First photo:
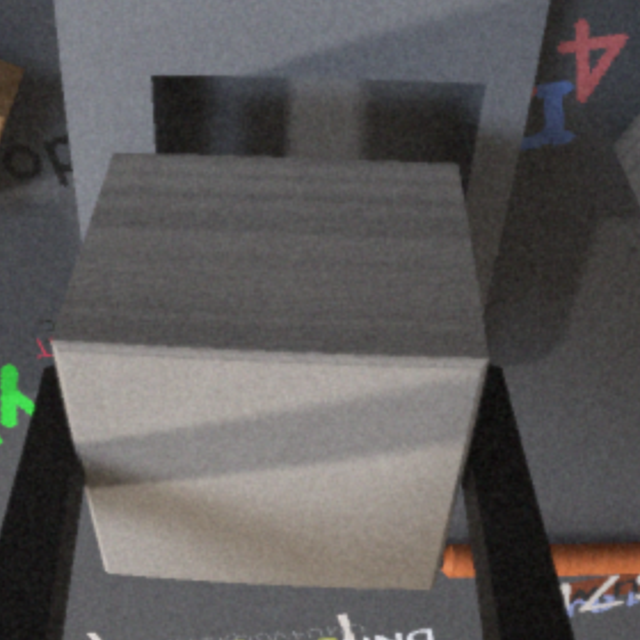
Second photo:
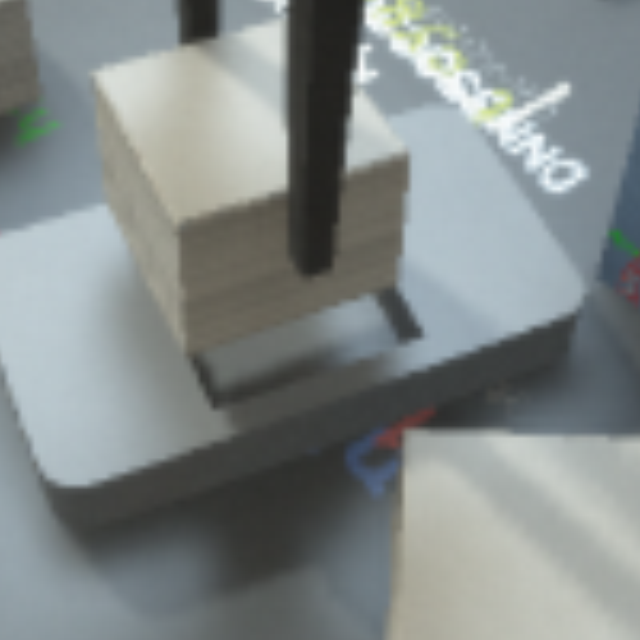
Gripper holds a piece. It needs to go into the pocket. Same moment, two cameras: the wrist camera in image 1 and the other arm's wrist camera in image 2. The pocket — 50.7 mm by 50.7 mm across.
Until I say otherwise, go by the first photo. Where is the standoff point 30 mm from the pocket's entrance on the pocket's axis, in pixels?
(318, 342)
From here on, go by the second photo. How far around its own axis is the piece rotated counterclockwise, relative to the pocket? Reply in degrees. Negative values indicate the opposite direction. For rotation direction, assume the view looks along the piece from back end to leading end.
1.5
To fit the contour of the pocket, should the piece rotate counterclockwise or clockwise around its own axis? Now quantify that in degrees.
clockwise, 1.5 degrees
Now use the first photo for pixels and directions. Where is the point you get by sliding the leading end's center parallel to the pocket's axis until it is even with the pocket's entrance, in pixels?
(283, 233)
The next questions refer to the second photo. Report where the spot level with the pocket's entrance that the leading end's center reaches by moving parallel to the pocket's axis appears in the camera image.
(248, 280)
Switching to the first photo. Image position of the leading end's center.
(283, 284)
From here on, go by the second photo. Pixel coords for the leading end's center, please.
(247, 244)
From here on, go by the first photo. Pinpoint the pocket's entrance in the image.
(312, 210)
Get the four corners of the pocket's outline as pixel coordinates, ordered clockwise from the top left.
(151, 74), (486, 84), (441, 320), (165, 316)
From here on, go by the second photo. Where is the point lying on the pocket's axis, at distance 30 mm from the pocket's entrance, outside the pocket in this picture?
(277, 201)
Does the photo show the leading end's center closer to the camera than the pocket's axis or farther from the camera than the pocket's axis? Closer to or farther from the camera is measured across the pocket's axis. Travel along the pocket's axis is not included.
farther
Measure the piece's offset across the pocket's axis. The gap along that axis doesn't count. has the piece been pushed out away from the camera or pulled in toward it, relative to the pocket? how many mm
pushed out away from the camera, 2.4 mm
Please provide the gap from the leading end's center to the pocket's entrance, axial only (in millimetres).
12.7 mm
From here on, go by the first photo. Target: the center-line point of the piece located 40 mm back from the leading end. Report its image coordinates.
(268, 489)
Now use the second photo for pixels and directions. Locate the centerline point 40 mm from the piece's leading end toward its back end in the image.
(246, 109)
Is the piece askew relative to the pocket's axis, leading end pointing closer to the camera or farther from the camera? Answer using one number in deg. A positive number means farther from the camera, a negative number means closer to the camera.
-3.7
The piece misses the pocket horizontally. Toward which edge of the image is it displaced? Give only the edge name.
left
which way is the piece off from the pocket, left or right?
left
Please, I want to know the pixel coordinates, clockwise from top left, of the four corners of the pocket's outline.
(134, 241), (333, 179), (426, 336), (213, 410)
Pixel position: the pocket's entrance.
(276, 288)
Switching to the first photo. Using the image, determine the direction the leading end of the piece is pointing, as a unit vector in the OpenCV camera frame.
[0.06, -0.62, 0.79]
